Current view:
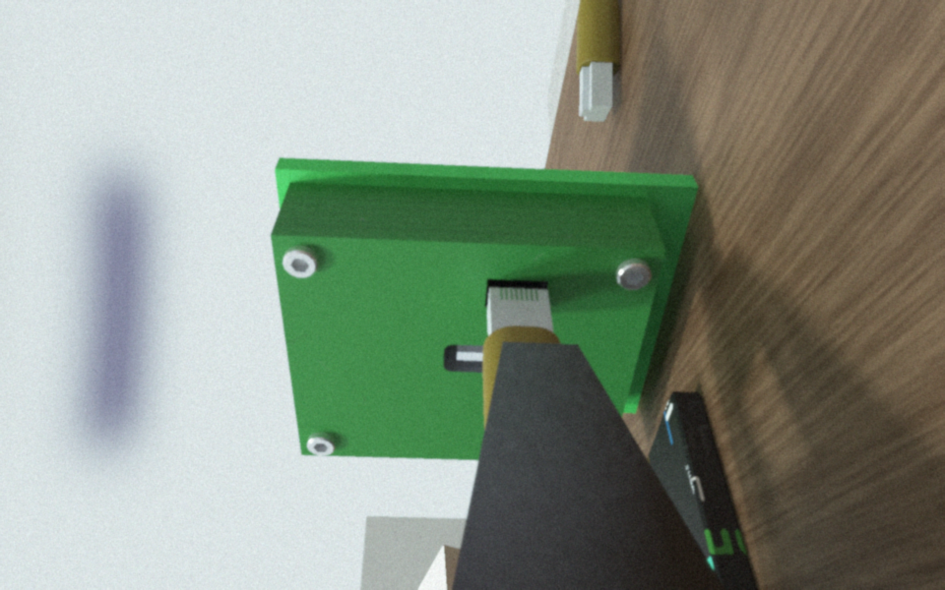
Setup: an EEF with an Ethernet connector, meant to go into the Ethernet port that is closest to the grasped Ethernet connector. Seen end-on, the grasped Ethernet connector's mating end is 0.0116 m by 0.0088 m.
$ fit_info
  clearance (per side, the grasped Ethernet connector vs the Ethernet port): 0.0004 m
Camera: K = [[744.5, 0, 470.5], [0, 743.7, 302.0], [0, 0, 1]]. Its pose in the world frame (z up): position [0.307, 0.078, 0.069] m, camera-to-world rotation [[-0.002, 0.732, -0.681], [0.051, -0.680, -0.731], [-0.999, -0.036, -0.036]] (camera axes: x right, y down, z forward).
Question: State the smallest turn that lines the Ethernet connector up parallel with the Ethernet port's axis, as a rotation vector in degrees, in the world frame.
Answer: [0, 0, 0]
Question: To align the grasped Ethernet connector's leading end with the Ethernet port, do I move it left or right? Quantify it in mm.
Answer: 0.0 mm
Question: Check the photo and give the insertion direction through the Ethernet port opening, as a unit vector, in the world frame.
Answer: [-0.99, -0.14, 0.00]
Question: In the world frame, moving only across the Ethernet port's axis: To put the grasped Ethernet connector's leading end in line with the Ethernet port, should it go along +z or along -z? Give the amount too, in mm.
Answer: 0.0 mm
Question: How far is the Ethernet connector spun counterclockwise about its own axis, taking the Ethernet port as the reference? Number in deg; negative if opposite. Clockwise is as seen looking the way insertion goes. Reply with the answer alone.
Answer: 0
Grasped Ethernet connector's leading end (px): (516, 300)
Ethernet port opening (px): (516, 294)
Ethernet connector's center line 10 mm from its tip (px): (519, 333)
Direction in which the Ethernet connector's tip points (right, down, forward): [-0.01, -0.63, 0.78]
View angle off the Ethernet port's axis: 38 degrees
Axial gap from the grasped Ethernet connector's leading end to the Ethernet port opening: 2.2 mm
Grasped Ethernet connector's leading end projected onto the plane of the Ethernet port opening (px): (516, 294)
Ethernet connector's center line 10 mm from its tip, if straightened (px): (519, 333)
